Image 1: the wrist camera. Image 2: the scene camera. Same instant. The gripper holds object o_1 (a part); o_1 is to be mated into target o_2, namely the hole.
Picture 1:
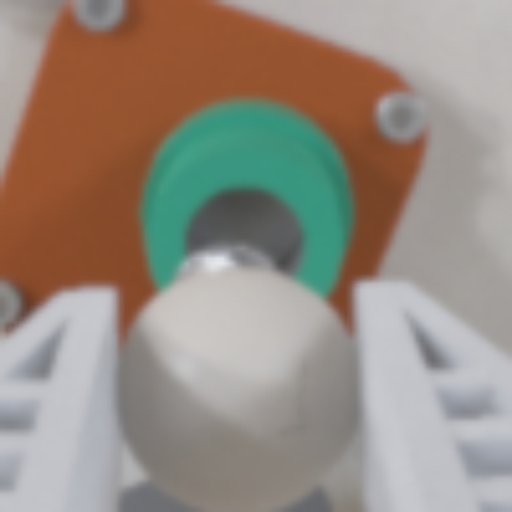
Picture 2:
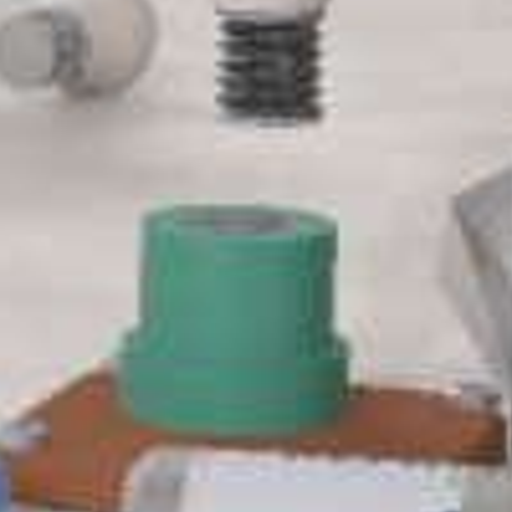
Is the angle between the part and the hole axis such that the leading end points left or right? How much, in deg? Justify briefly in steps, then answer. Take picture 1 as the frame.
Leading end at x=228, y=300
30 mm back along its center line: x=238, y=395
If it were straight, that would be at x=217, y=397
The difference has a component of 20.8 px right
At about 10.6 px/mm, that's 20.8 / 10.6 = 2.0 mm
Its rear end leans asin(2.0 / 30) = 4° that way, so its leading end points left
Answer: Left, 4°
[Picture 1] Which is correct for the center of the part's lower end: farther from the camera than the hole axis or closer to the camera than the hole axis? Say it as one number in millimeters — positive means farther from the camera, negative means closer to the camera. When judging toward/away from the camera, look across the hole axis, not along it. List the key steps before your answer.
Picture 1: leading end at x=228, y=300, hole at x=244, y=245
Picture 2: leading end at x=268, y=121, hole at x=239, y=221
Let g be the gap along the axis, d the offset away from picture 1's camera, and s the offset to the right in picture 1
s ≈ -1.3 mm
In picture 1 it looks 6.5 mm out along the axis: 0.27 g + 0.96 d + 0.01 s = 6.5
In picture 2 it looks 12.4 mm out along the axis: 0.98 g + 0.19 s = 12.4
Solving: g = 12.9 mm, d = 3.2 mm
Answer: 3.2
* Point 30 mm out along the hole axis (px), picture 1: x=237, y=323
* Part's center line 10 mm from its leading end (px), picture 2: x=269, y=39
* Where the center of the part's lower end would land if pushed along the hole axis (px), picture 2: x=265, y=224
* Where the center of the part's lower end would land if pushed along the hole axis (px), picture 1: x=231, y=269
